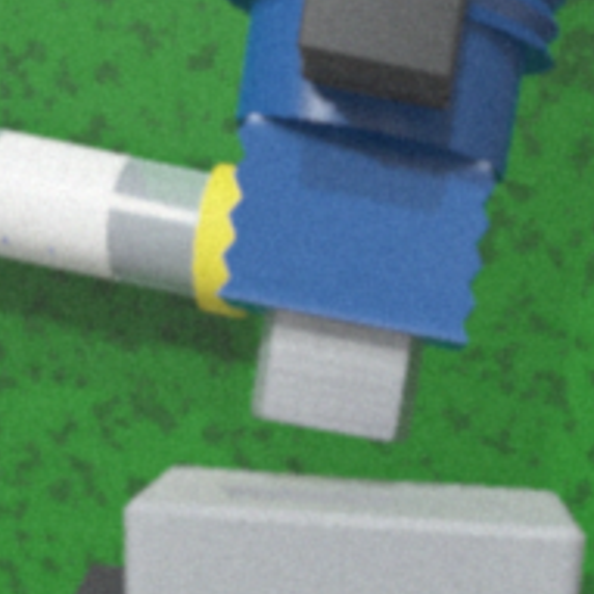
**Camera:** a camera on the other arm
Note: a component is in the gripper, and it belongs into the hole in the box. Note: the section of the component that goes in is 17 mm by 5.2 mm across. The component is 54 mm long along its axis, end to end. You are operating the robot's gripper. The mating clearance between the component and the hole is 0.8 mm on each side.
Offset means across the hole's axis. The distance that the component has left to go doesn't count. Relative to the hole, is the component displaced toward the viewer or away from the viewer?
Away from the viewer
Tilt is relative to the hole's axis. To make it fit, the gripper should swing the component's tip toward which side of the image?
Right
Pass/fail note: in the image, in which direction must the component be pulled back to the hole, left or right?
Left
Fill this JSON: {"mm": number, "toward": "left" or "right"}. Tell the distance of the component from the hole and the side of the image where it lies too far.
{"mm": 1.8, "toward": "right"}
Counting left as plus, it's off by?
-1.8 mm
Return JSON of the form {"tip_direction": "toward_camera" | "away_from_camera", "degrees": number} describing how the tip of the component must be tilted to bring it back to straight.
{"tip_direction": "away_from_camera", "degrees": 7.5}
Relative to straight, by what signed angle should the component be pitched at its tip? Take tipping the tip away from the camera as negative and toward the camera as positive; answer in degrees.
-7.5°
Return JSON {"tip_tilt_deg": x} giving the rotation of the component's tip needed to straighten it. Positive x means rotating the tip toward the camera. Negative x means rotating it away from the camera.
{"tip_tilt_deg": -7.5}
